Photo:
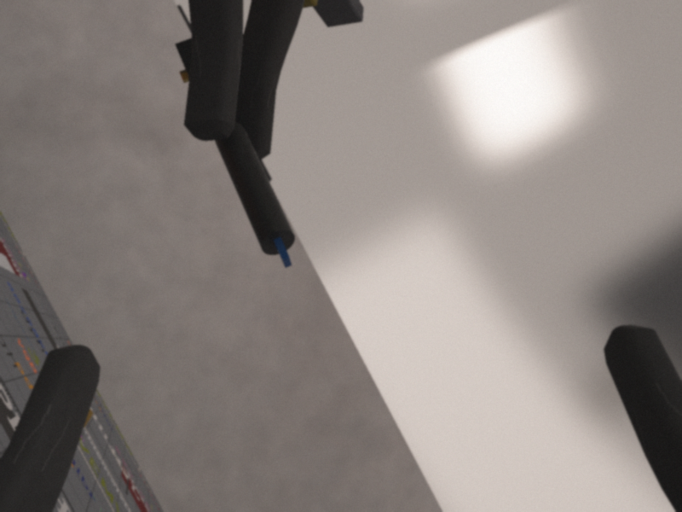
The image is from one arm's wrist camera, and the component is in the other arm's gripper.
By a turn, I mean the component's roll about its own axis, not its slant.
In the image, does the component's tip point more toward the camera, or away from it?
Toward
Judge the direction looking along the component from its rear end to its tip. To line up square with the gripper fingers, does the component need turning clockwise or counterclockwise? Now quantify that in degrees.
23° clockwise
